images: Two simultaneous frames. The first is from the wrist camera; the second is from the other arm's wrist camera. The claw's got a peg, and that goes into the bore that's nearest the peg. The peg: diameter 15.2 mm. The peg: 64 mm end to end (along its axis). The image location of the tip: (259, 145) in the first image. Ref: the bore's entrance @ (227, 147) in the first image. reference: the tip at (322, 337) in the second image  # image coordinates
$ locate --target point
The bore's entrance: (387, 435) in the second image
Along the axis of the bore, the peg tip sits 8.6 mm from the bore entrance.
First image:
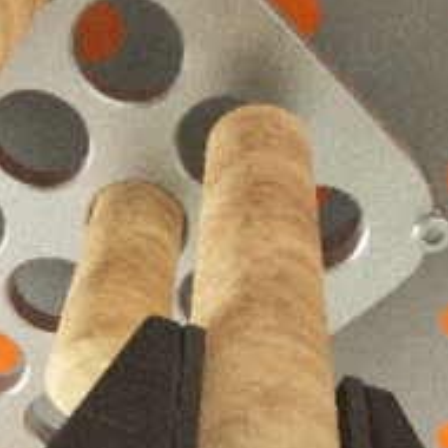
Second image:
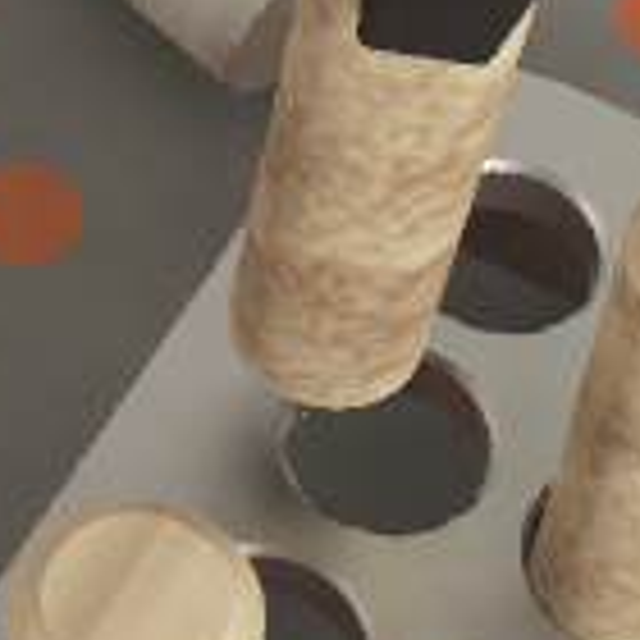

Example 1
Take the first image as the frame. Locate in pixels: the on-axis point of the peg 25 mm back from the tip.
(259, 243)
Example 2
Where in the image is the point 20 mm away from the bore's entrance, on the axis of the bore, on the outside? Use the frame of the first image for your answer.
(225, 210)
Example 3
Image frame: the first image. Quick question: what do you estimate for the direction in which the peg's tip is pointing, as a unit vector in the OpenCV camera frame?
[0.00, -0.61, 0.79]
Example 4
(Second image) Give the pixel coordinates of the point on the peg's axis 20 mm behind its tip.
(366, 180)
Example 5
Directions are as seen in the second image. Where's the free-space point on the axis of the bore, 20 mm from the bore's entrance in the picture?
(416, 290)
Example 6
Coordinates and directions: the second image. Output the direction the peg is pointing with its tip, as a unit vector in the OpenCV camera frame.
[-0.15, 0.64, 0.75]
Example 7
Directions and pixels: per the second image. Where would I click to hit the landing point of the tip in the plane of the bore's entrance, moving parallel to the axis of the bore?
(313, 398)
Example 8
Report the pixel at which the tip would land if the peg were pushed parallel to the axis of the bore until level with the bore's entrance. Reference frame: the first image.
(258, 121)
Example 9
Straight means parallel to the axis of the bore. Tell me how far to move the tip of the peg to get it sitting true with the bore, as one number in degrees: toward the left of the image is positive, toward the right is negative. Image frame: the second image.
-4°
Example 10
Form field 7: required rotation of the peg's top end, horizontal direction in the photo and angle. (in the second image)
Left, 4°
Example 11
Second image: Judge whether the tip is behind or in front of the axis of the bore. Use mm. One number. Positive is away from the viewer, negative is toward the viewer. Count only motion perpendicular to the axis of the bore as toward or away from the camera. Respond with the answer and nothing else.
+2.2
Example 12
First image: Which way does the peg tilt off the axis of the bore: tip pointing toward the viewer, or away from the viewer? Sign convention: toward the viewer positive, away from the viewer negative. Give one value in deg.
+4
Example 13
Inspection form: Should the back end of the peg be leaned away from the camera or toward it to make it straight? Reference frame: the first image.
The back end should be leaned 4° toward the camera.
